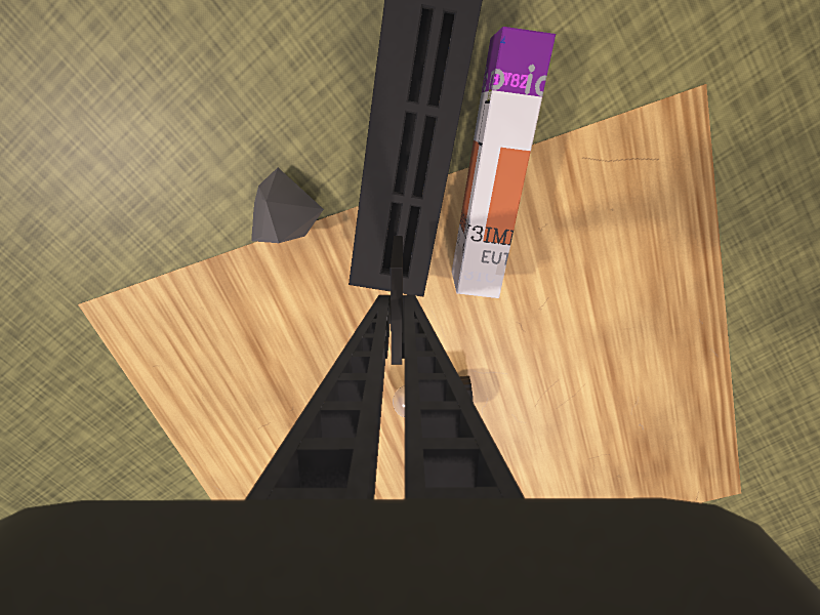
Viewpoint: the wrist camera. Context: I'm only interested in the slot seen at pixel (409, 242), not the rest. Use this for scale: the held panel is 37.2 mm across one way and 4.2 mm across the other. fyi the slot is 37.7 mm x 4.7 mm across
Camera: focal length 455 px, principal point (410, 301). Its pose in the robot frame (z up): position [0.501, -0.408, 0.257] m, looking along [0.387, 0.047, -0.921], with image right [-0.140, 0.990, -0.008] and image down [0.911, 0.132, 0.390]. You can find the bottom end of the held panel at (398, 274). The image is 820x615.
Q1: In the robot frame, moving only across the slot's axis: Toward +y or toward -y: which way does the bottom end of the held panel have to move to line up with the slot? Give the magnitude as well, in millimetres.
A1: 3.7 mm +y
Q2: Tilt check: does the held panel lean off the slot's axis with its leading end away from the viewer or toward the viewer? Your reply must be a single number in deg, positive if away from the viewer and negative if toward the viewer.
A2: +4
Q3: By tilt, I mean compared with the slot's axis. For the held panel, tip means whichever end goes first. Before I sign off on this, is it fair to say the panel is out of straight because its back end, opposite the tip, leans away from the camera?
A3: No
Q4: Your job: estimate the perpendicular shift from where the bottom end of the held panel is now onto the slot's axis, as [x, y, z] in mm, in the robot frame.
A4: [-9.7, 3.7, 0.0]
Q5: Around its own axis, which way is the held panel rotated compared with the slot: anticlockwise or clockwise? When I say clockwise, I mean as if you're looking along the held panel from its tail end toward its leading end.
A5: Anticlockwise
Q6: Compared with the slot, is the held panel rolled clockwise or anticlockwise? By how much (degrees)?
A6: 9° anticlockwise
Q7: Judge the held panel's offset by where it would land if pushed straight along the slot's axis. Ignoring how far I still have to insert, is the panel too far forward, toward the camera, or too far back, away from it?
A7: It's too far back.
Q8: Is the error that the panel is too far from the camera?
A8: Yes
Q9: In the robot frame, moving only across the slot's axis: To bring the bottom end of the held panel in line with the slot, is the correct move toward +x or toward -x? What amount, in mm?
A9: 9.7 mm -x
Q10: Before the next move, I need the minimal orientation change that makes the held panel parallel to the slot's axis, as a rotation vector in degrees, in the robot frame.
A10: [1, 4, 0]
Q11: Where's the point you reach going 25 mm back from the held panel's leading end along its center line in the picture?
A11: (397, 290)
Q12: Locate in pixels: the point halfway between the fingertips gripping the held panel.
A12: (397, 301)
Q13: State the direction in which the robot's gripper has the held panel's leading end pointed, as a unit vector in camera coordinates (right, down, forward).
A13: [-0.01, -0.33, 0.95]
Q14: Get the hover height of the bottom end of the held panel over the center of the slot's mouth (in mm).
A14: 23.8
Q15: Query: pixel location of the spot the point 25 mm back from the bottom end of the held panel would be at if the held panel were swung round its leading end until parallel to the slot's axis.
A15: (396, 294)
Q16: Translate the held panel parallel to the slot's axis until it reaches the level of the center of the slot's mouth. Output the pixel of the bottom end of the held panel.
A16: (399, 259)
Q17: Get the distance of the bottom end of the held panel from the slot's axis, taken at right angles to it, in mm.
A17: 10.3
